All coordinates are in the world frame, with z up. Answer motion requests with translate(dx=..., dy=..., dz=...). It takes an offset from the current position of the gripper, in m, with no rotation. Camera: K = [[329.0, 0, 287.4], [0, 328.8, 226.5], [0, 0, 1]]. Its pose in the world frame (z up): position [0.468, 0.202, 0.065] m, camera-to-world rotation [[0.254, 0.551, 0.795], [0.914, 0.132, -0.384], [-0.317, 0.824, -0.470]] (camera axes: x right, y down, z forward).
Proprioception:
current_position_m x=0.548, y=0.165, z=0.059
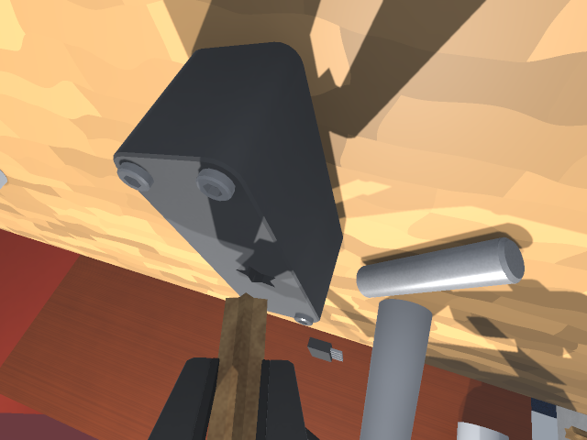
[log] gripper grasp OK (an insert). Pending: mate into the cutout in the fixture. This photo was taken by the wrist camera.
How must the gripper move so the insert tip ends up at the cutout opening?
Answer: translate(dx=0.001, dy=0.000, dz=-0.008)
